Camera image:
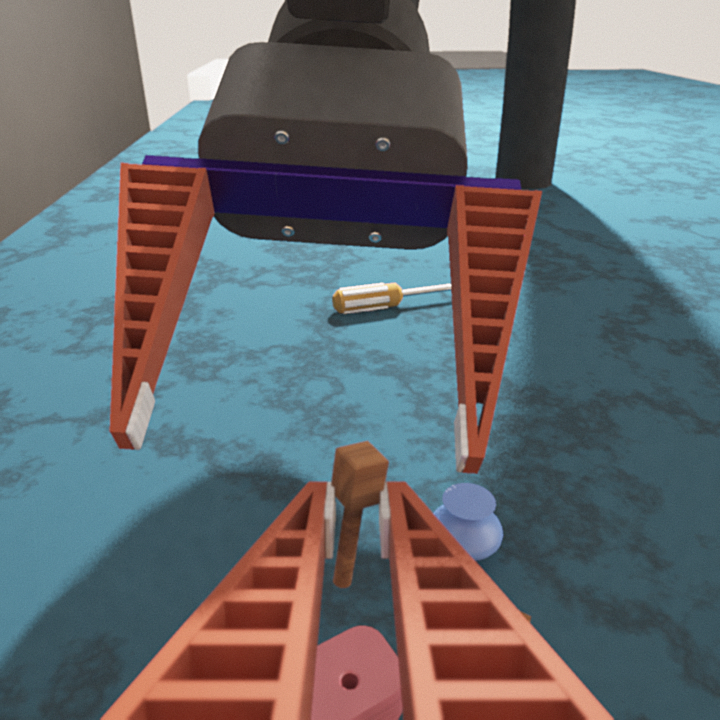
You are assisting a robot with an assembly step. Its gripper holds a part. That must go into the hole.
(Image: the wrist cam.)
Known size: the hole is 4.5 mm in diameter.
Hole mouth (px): [349, 680]
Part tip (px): [342, 581]
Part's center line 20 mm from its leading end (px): [353, 510]
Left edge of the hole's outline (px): [340, 680]
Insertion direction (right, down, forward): [0.00, 0.86, 0.50]
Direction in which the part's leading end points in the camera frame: [-0.13, 0.90, 0.42]
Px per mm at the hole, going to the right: 4.0
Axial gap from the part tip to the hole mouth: 34 mm
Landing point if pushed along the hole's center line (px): [343, 673]
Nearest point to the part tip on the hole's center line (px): [348, 587]

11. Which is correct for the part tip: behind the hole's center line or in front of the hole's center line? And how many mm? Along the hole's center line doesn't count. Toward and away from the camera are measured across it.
2 mm behind

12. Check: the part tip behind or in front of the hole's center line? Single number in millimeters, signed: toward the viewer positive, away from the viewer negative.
-2

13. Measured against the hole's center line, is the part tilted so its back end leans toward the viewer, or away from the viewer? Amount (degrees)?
4.9° away

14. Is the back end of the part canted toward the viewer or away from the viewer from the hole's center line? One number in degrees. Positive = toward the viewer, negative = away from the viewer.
-4.9

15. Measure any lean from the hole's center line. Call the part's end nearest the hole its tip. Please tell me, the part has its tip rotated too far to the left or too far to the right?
Too far to the left.
